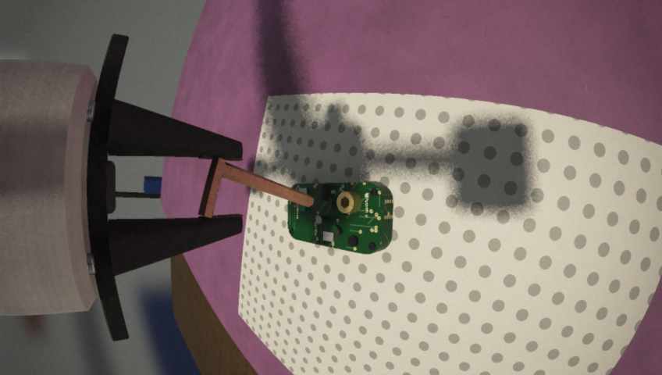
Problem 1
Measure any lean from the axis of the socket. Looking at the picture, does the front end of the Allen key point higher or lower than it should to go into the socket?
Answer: lower
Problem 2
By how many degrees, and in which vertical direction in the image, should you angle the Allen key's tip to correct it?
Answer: 14° up
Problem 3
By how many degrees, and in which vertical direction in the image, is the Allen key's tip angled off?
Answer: 14° down
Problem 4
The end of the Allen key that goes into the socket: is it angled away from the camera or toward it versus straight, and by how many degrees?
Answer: Away from the camera, 5°
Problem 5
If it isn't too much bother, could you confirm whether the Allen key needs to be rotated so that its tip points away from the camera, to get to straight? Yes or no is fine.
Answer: No
